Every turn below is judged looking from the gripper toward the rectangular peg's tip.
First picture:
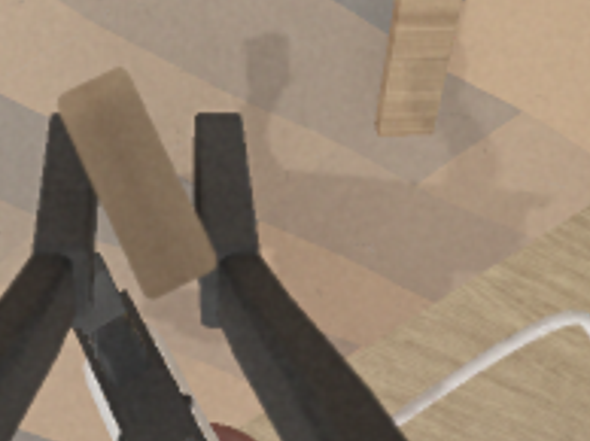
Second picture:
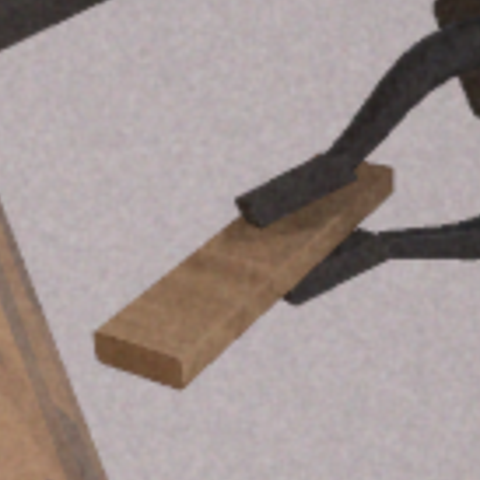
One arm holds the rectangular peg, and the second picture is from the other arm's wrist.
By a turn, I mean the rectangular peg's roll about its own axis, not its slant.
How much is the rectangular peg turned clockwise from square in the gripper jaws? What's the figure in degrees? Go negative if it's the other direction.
-25.9
